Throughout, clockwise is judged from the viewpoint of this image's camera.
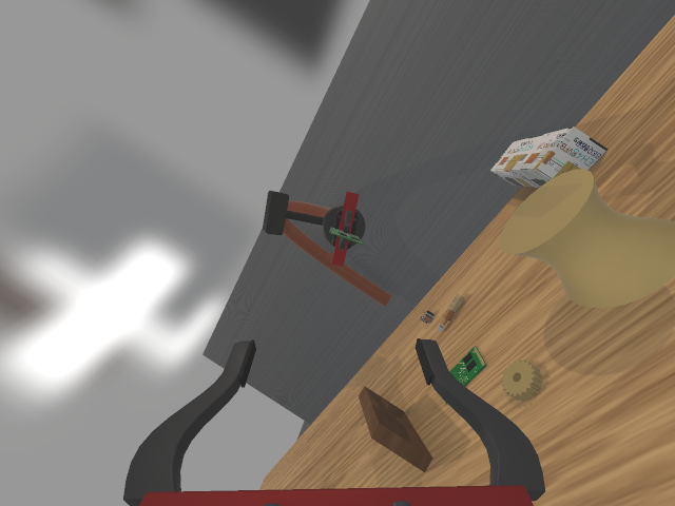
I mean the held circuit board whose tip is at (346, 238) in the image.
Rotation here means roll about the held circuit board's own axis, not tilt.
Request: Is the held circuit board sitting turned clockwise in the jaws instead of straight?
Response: Yes
